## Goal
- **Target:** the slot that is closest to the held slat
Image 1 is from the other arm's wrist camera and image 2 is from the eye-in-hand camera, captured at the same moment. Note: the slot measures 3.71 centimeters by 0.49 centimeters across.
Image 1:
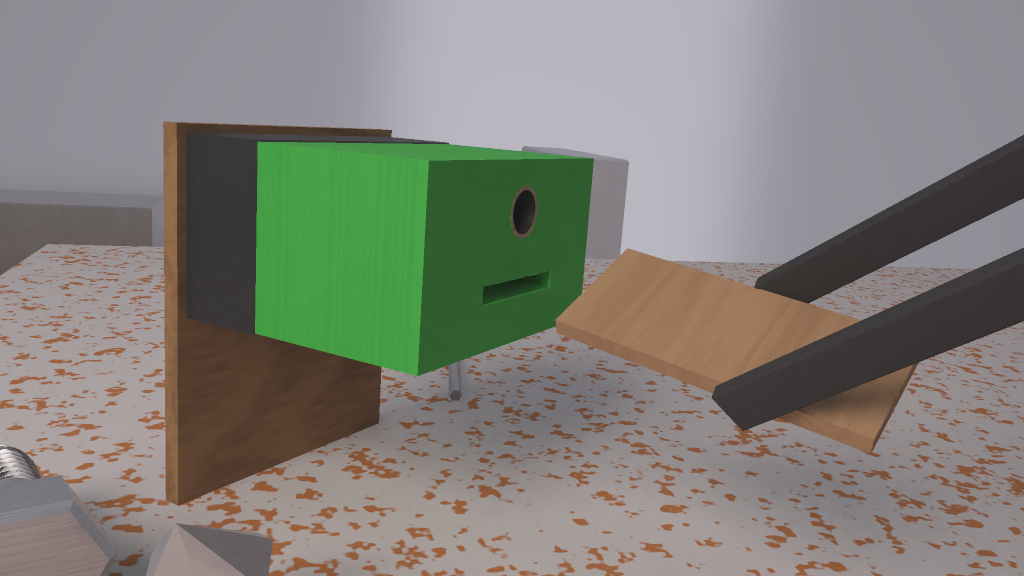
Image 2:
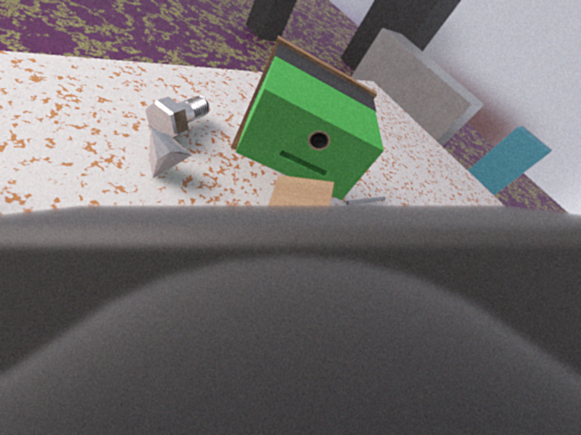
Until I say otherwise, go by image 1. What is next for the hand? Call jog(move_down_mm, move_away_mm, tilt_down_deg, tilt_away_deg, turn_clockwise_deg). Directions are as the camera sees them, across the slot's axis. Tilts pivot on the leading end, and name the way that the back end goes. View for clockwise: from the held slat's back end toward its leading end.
jog(3.3, -0.4, -8, 2, 27)
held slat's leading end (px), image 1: (593, 288)
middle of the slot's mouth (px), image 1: (518, 287)
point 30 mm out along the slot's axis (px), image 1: (615, 305)
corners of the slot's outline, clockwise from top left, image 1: (484, 287), (550, 271), (549, 287), (483, 305)
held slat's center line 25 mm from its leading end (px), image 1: (675, 317)
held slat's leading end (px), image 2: (305, 181)
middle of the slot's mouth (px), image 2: (303, 163)
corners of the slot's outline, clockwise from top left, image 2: (281, 150), (328, 171), (324, 176), (278, 155)
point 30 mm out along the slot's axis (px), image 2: (301, 190)
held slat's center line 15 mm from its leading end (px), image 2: (301, 197)
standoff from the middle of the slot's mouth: 22.6 mm
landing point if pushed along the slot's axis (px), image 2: (307, 161)
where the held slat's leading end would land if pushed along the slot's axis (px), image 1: (521, 275)
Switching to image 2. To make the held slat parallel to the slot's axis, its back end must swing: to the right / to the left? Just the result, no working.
right
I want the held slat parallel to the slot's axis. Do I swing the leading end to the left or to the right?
left
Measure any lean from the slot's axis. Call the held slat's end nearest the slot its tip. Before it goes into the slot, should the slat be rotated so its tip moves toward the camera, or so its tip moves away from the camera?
It should be rotated so its tip moves away from the camera.
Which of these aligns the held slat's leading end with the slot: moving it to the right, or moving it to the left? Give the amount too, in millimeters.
left, 2.3 mm
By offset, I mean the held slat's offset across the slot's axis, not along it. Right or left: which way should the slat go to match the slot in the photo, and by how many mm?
Left, 2.3 mm
